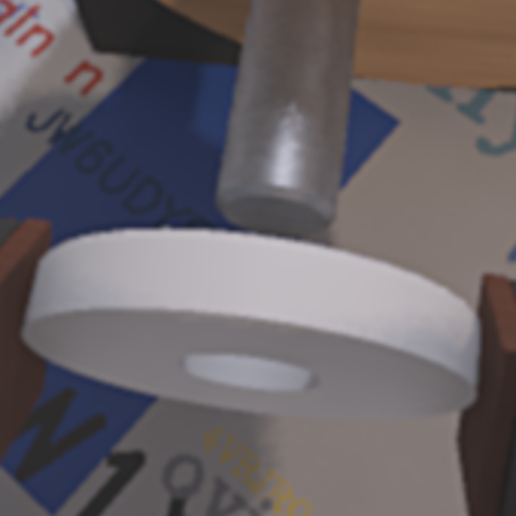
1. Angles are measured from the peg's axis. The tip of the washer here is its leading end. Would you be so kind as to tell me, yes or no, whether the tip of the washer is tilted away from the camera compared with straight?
No

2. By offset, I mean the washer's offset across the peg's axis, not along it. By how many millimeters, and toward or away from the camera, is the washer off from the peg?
3.0 mm toward the camera.

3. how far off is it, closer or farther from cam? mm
closer, 3.0 mm

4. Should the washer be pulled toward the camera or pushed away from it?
pushed
